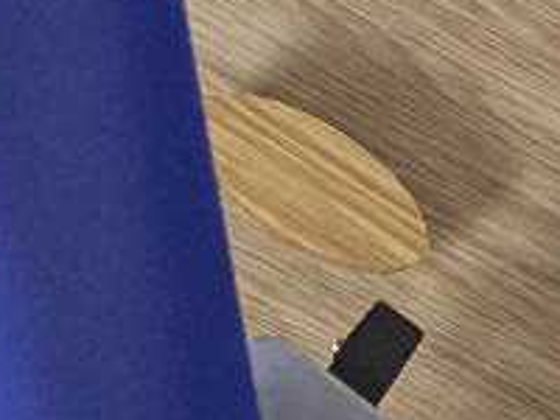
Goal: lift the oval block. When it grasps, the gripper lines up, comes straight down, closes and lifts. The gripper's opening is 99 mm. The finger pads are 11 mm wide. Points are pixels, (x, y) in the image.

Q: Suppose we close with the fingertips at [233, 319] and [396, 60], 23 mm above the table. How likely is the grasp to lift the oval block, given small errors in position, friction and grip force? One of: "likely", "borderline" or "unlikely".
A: likely
